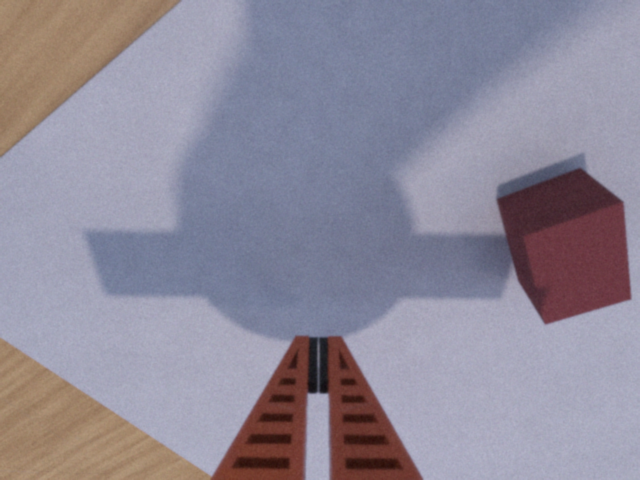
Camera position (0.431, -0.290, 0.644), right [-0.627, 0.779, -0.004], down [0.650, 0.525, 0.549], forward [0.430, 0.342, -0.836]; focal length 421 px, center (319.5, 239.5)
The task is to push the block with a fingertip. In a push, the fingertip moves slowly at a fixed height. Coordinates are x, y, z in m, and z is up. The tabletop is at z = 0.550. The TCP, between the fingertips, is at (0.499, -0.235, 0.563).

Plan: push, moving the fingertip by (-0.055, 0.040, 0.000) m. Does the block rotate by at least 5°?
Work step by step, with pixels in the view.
The push goes from (318, 341) to (578, 292).
In the view, it goes mostly right.
The center of mass is at (562, 248). Projected to the push's height, it's at (570, 257).
The push's line passes below the center of mass.
Pushing right, below the center of mass, turns it counterclockwise.
Answer: Yes.
